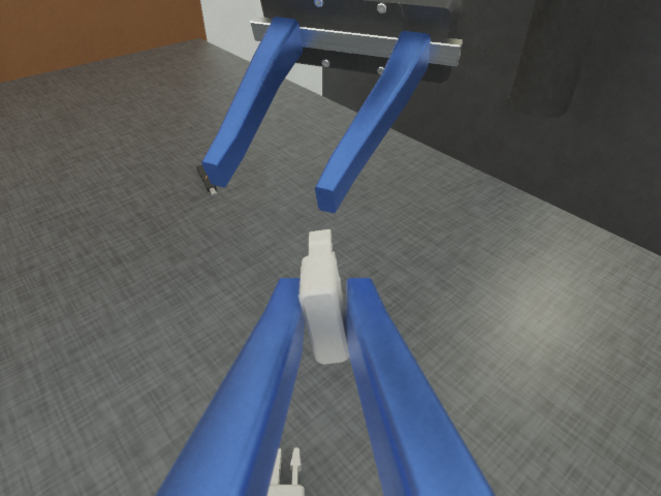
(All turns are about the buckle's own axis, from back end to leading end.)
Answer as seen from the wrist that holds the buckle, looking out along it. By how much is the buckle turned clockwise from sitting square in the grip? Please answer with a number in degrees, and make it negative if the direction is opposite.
-10
